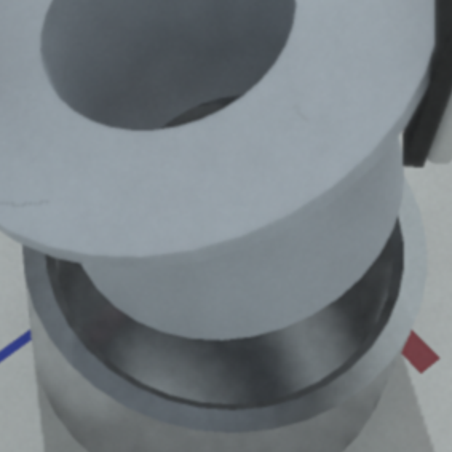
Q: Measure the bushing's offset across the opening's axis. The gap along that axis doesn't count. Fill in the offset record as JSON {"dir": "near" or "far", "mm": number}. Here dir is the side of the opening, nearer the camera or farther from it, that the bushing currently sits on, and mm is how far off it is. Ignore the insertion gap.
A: {"dir": "far", "mm": 3}
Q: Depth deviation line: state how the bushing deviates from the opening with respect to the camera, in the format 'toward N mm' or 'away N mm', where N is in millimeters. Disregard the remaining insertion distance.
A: away 3 mm
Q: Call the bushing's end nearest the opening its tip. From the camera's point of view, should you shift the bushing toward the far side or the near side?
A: The near side
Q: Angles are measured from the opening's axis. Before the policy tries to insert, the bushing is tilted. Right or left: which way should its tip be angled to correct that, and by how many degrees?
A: Left, 16 degrees
